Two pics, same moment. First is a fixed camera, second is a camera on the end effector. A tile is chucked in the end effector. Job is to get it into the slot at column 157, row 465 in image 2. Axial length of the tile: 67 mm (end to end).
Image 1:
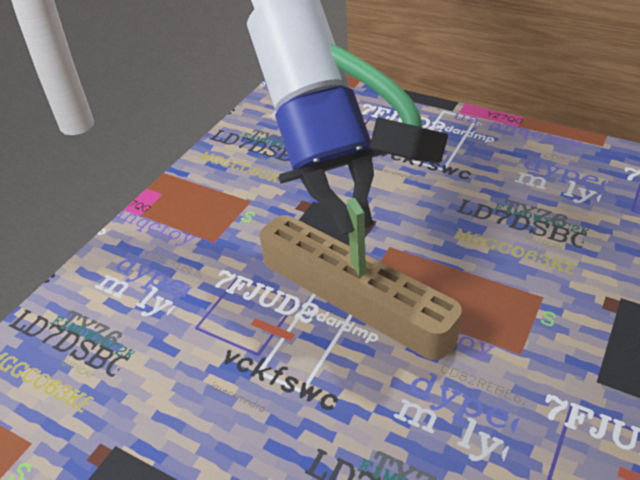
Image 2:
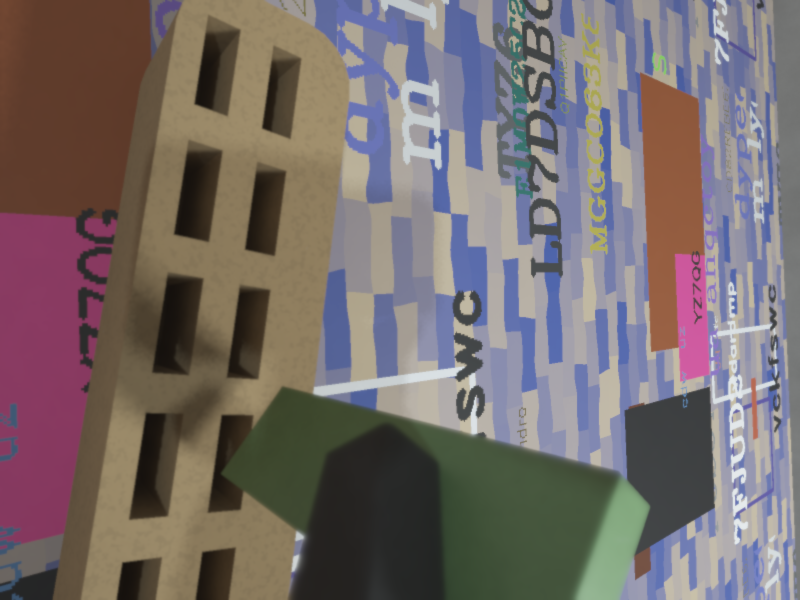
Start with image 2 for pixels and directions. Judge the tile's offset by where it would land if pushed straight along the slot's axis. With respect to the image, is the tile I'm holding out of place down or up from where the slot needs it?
up
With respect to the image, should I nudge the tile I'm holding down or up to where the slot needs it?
down
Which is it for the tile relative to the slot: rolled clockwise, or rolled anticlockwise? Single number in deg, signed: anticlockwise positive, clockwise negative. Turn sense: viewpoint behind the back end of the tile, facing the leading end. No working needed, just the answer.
-31
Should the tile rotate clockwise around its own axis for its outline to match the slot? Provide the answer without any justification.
no
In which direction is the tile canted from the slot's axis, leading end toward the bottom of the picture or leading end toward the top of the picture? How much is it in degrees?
0°
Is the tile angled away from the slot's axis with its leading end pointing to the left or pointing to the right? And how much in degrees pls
0°
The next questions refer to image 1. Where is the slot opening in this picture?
(363, 262)
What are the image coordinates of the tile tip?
(358, 268)
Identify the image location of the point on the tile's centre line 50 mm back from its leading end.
(356, 223)
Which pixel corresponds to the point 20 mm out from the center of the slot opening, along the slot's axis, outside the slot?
(362, 245)
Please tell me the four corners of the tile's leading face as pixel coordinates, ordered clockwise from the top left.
(350, 261), (357, 259), (366, 274), (359, 276)
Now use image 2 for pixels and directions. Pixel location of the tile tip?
(265, 436)
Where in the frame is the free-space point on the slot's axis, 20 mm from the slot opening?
(186, 495)
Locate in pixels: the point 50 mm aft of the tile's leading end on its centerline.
(450, 524)
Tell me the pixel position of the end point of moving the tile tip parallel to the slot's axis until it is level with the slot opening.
(244, 427)
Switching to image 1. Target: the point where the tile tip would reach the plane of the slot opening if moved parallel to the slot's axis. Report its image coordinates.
(358, 276)
